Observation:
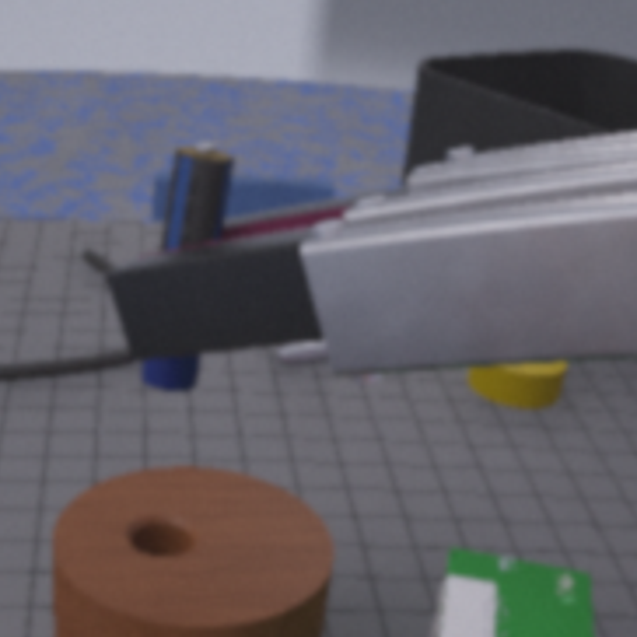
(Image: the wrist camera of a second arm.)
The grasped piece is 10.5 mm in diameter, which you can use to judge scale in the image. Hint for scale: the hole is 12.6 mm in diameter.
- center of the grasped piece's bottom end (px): (168, 382)

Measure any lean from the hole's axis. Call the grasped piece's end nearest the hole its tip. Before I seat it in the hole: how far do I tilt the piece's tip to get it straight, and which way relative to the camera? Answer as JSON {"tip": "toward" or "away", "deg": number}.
{"tip": "away", "deg": 6}

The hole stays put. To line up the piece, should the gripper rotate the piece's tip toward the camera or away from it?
Rotate the tip 6° away from the camera.

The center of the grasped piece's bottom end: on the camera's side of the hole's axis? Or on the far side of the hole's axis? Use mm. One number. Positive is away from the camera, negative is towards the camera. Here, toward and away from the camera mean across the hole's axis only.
2
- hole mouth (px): (162, 535)
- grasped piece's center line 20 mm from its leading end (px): (184, 281)
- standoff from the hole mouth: 33 mm
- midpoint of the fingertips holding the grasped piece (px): (168, 289)

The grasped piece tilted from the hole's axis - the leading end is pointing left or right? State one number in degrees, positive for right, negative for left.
-5
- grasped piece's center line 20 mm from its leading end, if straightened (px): (174, 284)
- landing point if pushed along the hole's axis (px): (161, 529)
